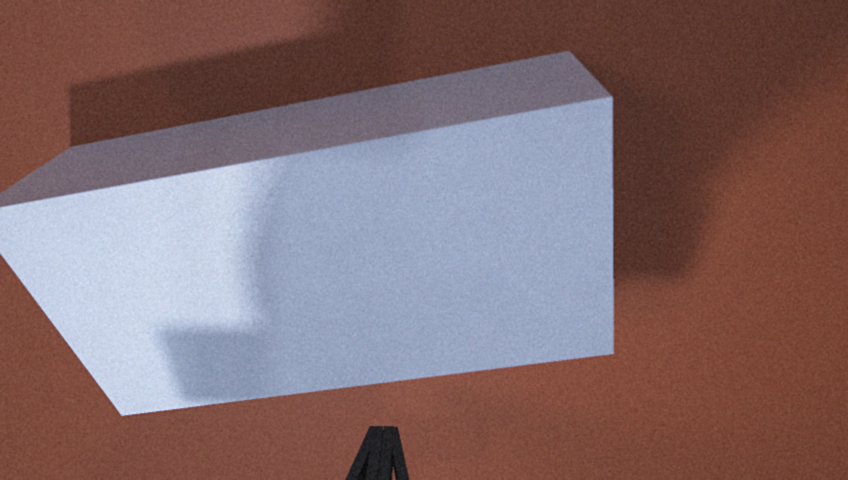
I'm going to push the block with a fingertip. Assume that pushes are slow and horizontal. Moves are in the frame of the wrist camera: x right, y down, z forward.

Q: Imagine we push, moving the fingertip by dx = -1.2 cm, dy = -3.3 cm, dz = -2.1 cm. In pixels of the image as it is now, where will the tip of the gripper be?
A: (310, 291)

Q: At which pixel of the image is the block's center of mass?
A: (330, 245)

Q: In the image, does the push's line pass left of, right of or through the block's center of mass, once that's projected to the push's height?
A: Left of it

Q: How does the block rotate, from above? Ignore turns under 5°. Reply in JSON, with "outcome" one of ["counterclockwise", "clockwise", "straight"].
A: {"outcome": "clockwise"}

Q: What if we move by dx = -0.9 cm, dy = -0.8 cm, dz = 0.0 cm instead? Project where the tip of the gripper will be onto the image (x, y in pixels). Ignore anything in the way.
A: (342, 398)

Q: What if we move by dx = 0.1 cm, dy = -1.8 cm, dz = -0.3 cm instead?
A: (386, 355)
